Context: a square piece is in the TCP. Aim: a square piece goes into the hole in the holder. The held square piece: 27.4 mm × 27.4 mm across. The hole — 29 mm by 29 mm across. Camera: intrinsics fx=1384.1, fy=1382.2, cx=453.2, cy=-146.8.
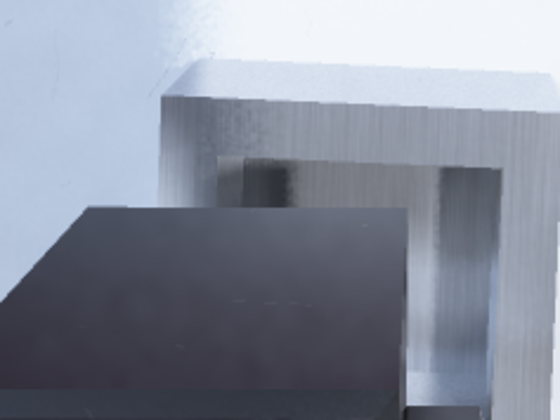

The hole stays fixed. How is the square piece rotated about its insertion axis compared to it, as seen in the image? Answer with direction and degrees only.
counterclockwise 2 degrees
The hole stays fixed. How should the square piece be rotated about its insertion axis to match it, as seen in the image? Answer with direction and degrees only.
clockwise 2 degrees
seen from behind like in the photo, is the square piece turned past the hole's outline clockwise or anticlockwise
anticlockwise
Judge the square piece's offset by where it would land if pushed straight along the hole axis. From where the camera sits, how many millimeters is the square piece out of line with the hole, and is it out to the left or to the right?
8.0 mm, to the left
